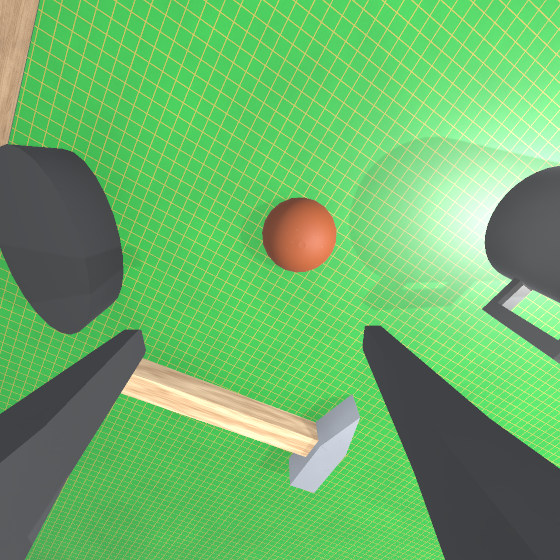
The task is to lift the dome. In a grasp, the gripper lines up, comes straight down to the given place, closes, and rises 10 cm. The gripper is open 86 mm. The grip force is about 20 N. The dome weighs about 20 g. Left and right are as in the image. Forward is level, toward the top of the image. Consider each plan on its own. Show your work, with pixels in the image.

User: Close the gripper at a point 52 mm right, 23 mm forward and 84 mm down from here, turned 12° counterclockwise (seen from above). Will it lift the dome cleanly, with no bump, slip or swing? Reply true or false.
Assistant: Open fingertips: [277, 247] and [411, 217]
Their height above the table: 12 mm
Way in: a finger hits the dome at [277, 248].
Answer: false

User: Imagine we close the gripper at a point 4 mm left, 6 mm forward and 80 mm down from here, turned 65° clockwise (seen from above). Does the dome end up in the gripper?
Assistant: Open fingertips: [222, 199] and [285, 313]
Their height above the table: 17 mm
Way in: clear.
Between the pads: nothing. They close 7 mm to the side of it.
Answer: No
